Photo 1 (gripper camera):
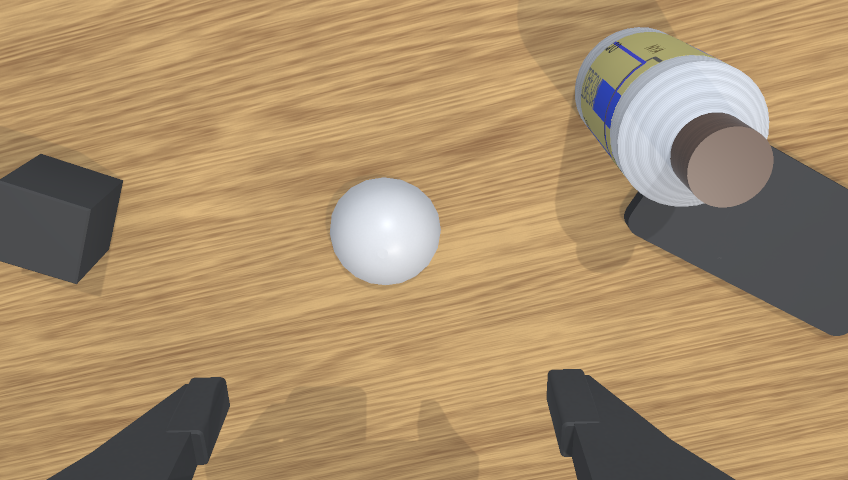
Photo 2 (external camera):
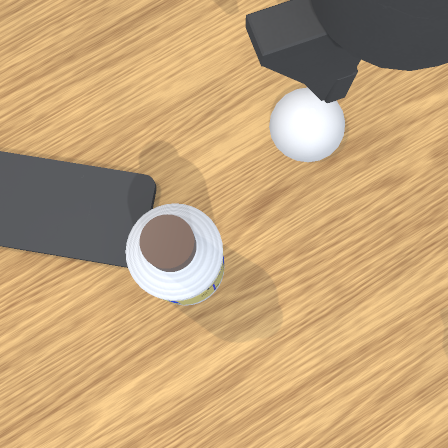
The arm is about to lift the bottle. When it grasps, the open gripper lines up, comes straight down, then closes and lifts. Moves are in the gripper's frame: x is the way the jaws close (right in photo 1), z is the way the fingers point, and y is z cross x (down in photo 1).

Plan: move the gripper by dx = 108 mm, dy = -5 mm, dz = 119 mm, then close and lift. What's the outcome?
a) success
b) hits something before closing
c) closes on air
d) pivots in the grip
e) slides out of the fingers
a
